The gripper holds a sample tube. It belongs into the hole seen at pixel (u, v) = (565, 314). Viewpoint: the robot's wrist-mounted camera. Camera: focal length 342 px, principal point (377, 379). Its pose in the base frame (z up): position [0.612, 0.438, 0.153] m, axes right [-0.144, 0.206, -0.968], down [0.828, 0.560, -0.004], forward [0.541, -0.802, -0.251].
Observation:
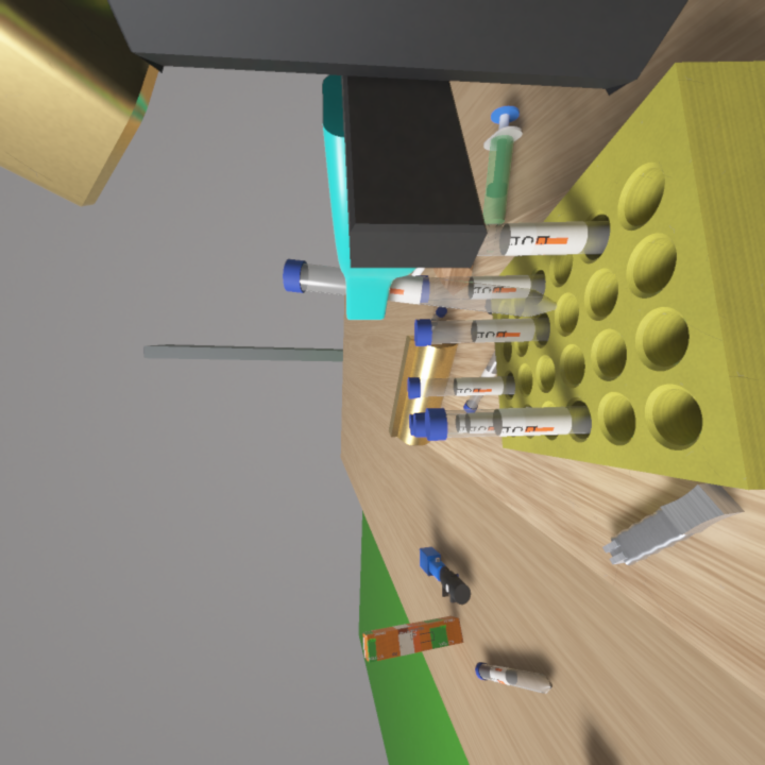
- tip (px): (555, 306)
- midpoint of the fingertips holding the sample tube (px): (364, 292)
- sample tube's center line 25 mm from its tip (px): (479, 297)
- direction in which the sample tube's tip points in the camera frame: [0.99, 0.13, -0.05]
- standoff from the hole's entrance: 6.8 mm
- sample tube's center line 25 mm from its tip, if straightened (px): (479, 308)
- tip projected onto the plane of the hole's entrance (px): (576, 305)
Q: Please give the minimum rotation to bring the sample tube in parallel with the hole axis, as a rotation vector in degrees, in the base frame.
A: [-8, 5, 2]
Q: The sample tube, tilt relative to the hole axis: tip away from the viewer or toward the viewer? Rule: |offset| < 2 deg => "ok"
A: toward
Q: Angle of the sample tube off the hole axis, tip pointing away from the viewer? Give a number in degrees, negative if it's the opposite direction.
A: -5
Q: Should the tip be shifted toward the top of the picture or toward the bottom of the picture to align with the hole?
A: down
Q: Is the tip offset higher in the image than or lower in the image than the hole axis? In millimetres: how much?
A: 3.0 mm higher
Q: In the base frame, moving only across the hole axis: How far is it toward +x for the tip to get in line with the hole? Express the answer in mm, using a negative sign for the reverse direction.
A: 4.9
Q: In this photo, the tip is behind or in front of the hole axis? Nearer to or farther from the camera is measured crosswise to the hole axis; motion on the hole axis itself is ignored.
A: in front
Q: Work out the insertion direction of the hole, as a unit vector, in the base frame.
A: [-0.16, 0.18, -0.97]
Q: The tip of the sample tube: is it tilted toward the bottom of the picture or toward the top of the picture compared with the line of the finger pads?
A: down
